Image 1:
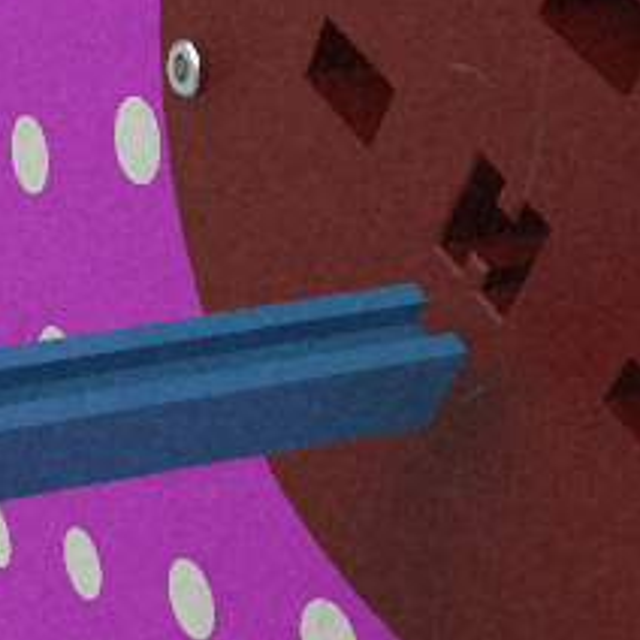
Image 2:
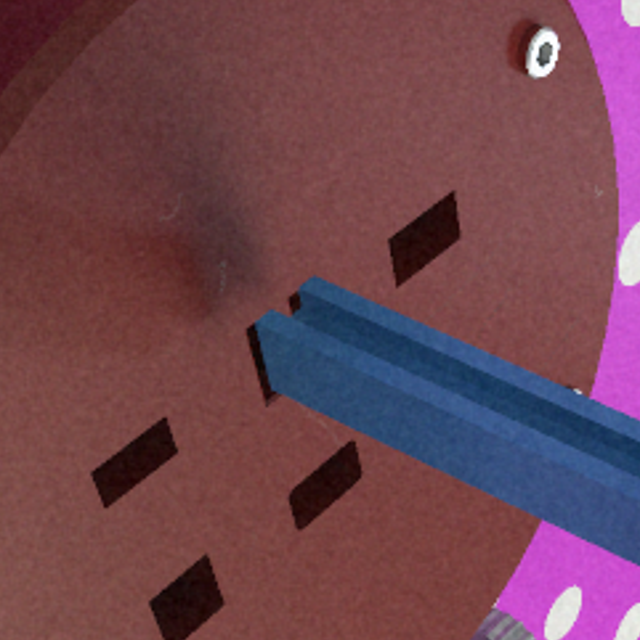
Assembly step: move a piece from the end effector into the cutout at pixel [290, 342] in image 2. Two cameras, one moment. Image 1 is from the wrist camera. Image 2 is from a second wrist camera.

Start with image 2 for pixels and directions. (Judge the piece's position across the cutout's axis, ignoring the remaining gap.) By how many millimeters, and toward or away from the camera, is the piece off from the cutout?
7.6 mm toward the camera.
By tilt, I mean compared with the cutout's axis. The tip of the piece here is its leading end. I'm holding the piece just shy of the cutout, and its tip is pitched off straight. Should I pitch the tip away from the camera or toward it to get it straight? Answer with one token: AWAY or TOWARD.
AWAY
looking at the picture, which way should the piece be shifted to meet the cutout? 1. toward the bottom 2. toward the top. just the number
1
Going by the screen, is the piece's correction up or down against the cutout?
The correction is down on the screen.
